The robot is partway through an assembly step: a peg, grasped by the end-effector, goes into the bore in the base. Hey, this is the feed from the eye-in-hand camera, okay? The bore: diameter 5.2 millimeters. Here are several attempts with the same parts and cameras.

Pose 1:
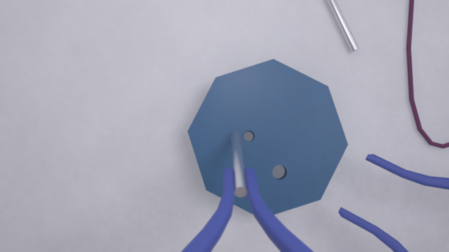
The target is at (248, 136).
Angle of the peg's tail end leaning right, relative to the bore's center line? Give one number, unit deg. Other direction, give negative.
1.1
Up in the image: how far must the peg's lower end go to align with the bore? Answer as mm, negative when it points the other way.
-0.3
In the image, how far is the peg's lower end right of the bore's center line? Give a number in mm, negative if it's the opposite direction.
-6.9
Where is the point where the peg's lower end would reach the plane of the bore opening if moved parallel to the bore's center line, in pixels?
(235, 135)
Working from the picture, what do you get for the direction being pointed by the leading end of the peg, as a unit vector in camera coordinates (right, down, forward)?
[-0.01, -0.37, 0.93]

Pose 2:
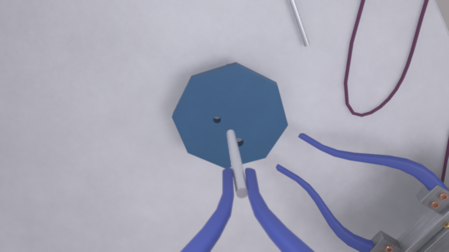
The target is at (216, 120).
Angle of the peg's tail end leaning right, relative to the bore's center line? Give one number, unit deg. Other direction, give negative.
3.2
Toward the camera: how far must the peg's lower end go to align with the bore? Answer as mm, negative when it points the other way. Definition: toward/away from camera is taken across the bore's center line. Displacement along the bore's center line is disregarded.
-25.5
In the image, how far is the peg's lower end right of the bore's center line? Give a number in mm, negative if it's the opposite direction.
8.1
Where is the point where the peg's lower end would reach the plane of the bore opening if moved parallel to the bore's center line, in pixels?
(228, 86)
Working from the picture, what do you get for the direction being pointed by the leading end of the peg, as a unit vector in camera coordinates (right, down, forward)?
[-0.06, -0.39, 0.92]

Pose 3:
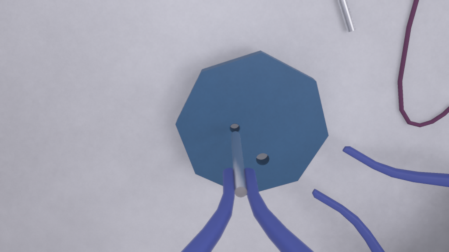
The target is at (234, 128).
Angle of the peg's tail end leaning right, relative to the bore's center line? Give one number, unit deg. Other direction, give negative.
0.0
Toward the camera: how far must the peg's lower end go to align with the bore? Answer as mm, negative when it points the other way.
0.0
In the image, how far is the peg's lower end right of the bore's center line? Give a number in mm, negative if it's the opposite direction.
0.0
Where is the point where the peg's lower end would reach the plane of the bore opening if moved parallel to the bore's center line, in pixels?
(234, 128)
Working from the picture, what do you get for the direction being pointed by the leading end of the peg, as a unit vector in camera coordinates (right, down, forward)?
[-0.01, -0.37, 0.93]

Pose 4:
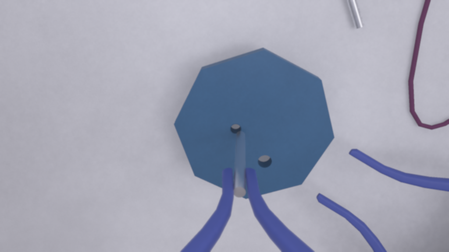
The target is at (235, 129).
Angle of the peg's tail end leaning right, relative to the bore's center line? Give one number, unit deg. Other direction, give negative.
-1.9
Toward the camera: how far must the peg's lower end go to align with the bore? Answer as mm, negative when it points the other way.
2.6
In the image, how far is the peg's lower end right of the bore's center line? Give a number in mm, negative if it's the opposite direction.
2.3
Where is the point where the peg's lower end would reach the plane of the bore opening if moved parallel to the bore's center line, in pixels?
(240, 133)
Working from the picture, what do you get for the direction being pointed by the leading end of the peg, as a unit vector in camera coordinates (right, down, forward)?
[0.05, -0.37, 0.93]

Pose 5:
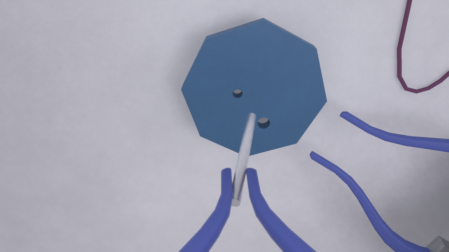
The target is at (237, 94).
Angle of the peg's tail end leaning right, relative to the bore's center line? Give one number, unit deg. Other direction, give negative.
-11.4
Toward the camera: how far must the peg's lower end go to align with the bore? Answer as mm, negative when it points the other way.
0.9
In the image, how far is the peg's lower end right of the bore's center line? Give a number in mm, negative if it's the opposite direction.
6.1
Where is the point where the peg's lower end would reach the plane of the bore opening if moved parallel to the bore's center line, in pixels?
(248, 94)
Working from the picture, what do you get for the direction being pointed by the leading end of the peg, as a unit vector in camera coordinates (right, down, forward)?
[0.18, -0.64, 0.75]

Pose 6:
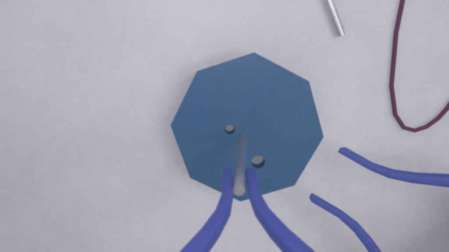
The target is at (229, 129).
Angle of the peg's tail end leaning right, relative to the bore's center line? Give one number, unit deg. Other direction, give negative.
-4.6
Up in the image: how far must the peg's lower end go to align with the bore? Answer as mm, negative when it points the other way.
2.1
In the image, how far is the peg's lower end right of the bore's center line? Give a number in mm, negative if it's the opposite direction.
6.2
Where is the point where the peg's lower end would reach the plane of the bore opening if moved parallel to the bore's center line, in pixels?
(241, 133)
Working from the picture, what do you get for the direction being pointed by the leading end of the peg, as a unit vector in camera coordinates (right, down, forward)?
[0.07, -0.33, 0.94]

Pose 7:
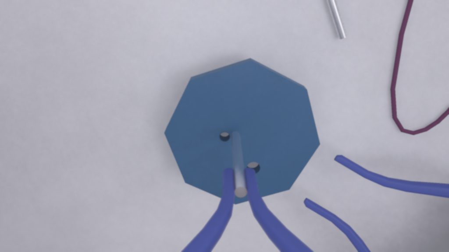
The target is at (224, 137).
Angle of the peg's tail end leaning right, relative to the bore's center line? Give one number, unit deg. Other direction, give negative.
0.0
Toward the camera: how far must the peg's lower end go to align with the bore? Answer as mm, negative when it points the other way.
-2.7
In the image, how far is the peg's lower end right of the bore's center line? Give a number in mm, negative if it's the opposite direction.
5.6
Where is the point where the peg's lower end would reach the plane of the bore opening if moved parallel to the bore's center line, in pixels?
(235, 131)
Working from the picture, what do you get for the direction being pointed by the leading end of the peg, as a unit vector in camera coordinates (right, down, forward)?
[-0.01, -0.37, 0.93]

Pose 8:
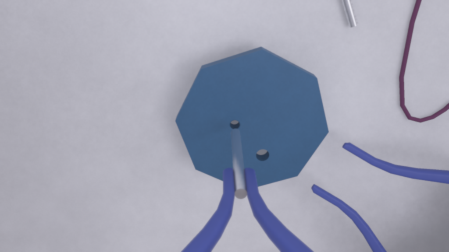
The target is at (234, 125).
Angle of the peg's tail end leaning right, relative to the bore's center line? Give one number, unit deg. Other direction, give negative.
0.1
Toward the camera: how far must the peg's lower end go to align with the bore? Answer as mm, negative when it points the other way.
-0.2
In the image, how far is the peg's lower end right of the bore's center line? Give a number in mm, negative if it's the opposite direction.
0.0
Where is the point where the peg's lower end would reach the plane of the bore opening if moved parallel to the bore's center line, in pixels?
(234, 124)
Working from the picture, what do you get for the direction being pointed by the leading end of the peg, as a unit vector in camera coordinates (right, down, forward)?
[-0.01, -0.41, 0.91]
